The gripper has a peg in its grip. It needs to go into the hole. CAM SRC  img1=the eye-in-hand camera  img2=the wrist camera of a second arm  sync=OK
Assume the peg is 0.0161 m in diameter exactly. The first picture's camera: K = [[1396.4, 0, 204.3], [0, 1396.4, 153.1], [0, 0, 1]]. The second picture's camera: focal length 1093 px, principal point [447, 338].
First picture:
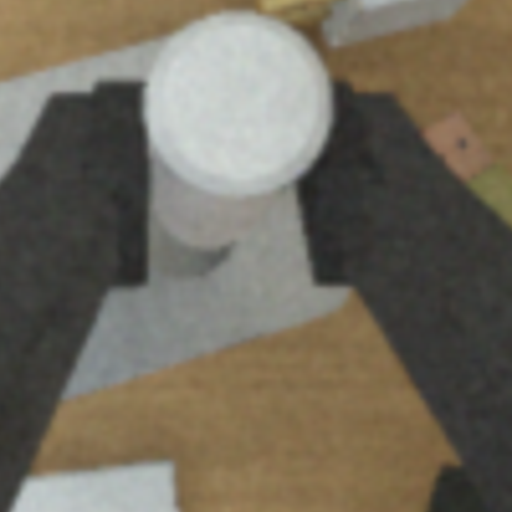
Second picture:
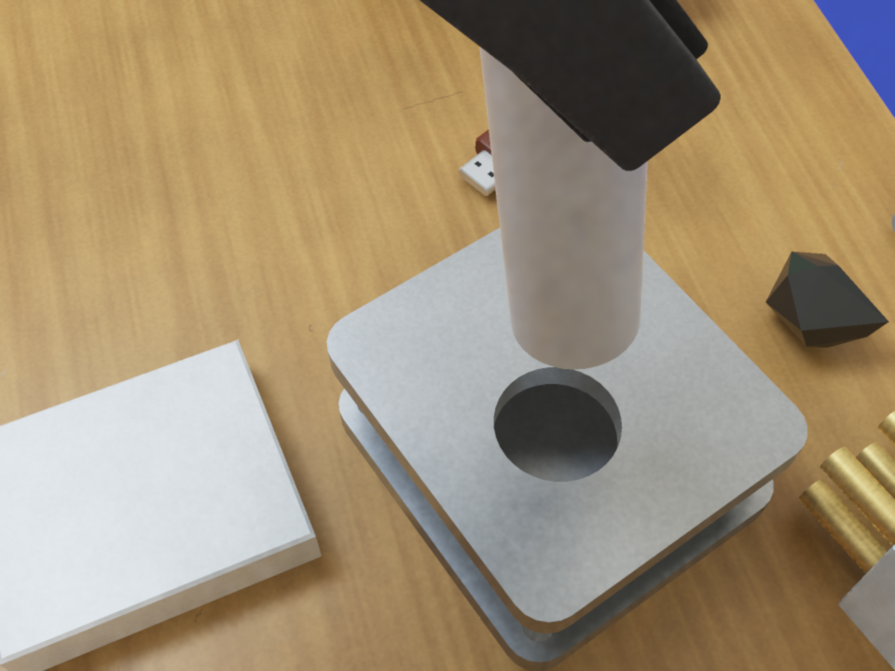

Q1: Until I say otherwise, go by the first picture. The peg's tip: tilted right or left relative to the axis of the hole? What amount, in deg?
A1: Right, 7 deg
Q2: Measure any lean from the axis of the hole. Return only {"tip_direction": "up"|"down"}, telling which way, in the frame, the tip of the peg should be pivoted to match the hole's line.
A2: {"tip_direction": "down"}
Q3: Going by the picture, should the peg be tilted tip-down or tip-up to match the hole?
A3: tip-down
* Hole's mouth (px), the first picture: [183, 221]
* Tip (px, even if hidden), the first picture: [208, 192]
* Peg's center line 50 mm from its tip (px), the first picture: [223, 148]
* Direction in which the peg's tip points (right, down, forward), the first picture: [-0.03, 0.12, 0.99]
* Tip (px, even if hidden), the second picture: [575, 322]
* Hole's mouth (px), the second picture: [557, 422]
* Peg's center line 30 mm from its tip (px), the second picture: [569, 147]
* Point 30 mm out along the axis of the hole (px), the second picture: [576, 312]
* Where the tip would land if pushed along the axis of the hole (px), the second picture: [557, 422]
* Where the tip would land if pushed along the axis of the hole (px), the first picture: [183, 221]
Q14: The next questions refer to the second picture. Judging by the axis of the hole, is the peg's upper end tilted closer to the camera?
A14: No
